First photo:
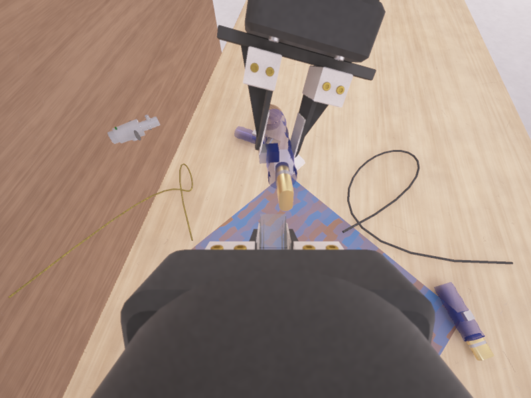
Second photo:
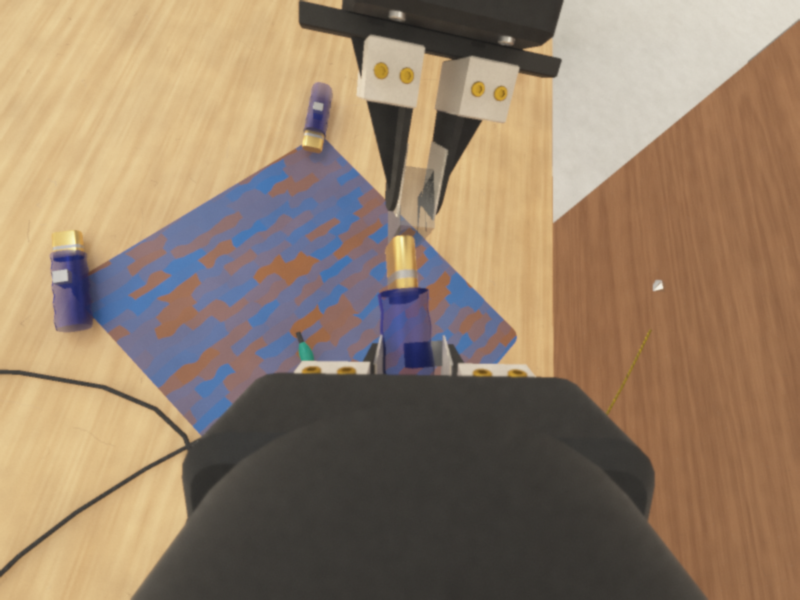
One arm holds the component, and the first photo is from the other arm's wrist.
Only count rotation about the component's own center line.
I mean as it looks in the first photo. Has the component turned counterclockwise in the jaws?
Yes
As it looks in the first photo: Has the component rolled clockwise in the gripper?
No
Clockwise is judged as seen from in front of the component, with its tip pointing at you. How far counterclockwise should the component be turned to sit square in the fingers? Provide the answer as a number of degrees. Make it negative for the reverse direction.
-16
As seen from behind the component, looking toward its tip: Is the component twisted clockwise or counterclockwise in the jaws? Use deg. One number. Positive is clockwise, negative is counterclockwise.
16
